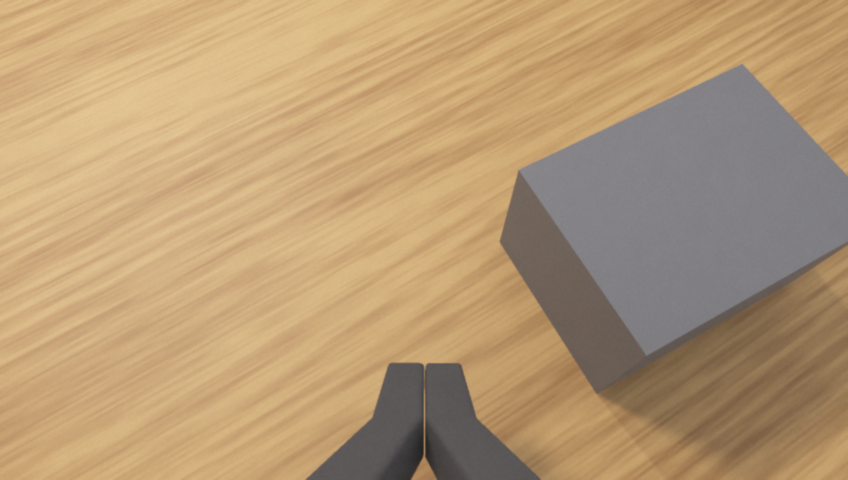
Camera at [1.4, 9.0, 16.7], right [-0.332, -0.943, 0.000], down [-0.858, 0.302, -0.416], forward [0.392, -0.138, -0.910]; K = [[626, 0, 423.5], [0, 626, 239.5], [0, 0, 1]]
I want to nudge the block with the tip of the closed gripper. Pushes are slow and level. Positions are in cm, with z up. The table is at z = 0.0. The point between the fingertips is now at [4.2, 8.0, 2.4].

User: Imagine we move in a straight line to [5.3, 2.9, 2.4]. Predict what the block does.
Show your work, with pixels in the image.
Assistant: The push goes from [424, 383] to [604, 270].
In the image, it goes mostly right.
The center of mass is at [668, 231]. Projected to the push's height, it's at [673, 225].
The push's line passes through the center of mass.
Pushing right, through the center of mass, slides it with almost no turn.
Answer: It slides along with almost no turn.
